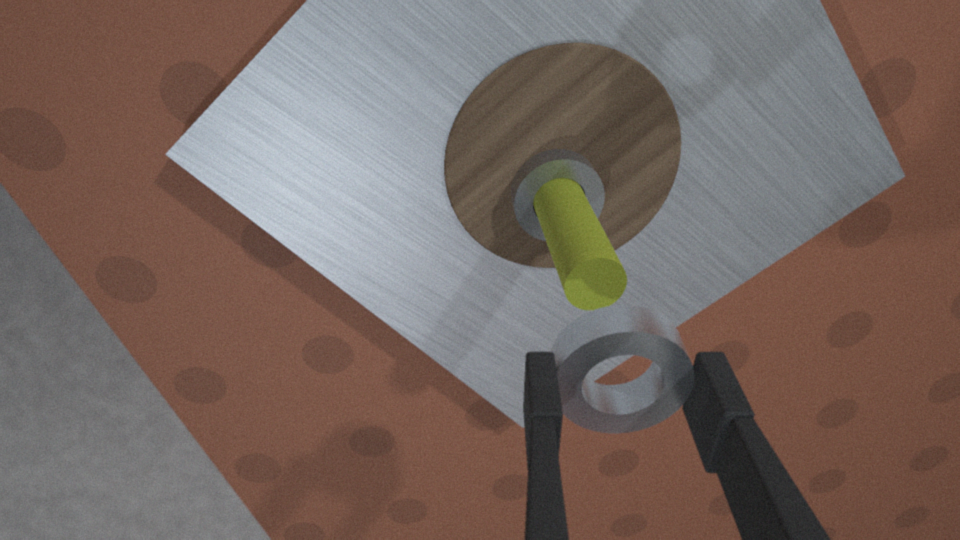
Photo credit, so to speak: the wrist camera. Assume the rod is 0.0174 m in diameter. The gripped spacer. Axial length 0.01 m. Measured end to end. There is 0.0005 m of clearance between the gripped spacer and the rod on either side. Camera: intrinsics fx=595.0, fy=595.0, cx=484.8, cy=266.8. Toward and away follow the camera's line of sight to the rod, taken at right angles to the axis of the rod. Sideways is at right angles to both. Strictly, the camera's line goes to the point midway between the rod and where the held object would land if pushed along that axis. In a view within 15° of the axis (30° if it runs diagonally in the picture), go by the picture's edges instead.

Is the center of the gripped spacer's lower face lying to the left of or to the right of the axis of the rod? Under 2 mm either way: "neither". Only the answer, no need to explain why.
left
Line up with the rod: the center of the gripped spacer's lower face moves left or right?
right
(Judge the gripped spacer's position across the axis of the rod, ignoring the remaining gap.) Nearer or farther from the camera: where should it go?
nearer
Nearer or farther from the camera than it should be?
farther
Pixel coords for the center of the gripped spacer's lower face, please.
(615, 357)
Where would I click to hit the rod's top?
(595, 285)
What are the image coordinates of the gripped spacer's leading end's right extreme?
(680, 336)
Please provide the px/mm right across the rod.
3.7
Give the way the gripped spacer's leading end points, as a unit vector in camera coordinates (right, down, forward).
[0.00, -0.55, 0.83]
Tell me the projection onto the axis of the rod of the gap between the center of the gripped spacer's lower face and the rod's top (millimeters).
26.2
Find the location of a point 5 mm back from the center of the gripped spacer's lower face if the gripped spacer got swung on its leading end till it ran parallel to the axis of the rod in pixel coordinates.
(621, 371)
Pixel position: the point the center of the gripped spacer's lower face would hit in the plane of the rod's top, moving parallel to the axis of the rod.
(588, 293)
